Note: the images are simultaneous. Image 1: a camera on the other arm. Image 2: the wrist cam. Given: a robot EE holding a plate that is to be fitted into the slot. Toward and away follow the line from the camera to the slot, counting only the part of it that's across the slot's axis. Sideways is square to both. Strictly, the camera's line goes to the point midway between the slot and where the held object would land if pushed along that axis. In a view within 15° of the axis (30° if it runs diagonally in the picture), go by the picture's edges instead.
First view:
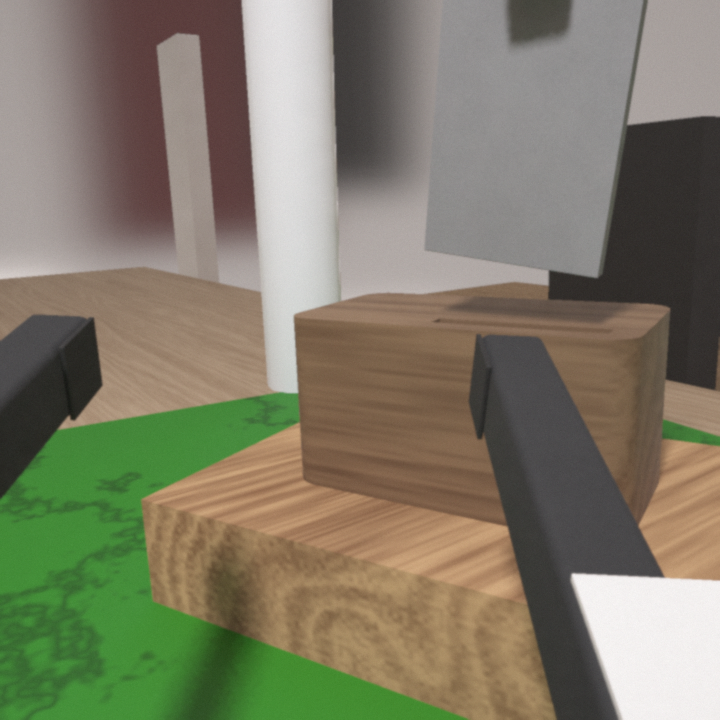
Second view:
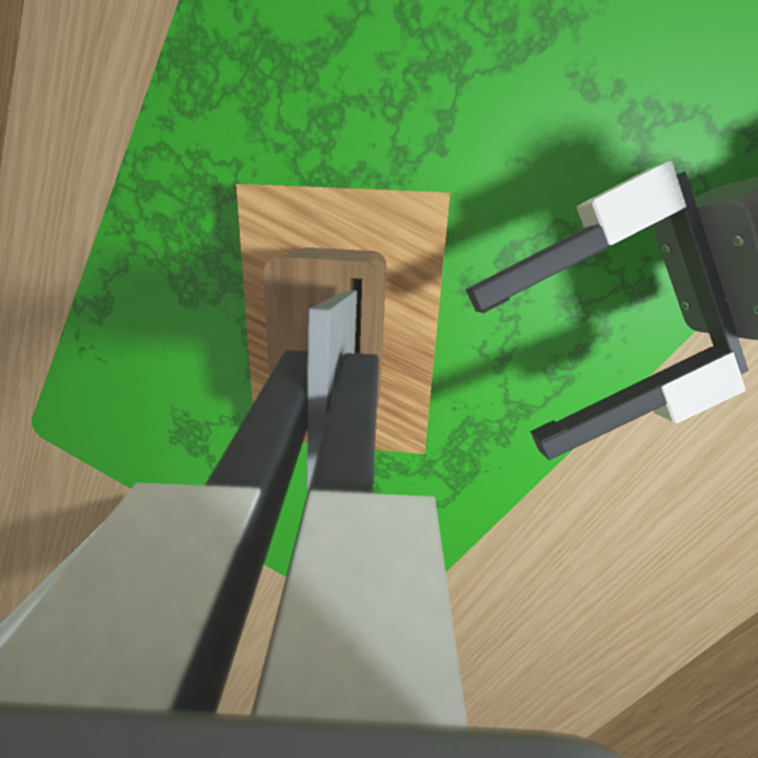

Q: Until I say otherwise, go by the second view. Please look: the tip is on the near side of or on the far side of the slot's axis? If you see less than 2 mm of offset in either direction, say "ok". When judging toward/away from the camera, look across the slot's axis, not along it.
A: far side

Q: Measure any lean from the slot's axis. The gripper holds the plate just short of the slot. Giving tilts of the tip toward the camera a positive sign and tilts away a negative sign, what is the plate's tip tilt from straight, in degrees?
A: -9°

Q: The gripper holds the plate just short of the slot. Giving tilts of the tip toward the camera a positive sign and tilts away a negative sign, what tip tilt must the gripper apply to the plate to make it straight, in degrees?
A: +9°

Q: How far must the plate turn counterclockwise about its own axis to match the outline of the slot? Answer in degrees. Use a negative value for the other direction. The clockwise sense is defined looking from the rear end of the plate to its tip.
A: 0
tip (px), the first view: [508, 261]
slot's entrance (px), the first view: [517, 325]
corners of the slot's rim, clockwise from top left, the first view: [430, 322], [439, 318], [614, 329], [608, 333]
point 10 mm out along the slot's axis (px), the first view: [518, 289]
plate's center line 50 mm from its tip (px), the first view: [531, 65]
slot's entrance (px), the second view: [355, 326]
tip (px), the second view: [349, 341]
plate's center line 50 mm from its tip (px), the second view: [338, 363]
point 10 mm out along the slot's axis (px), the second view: [352, 331]
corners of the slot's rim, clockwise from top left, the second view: [350, 277], [362, 278], [359, 371], [348, 370]
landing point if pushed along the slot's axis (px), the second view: [354, 331]
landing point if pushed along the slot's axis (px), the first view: [508, 324]
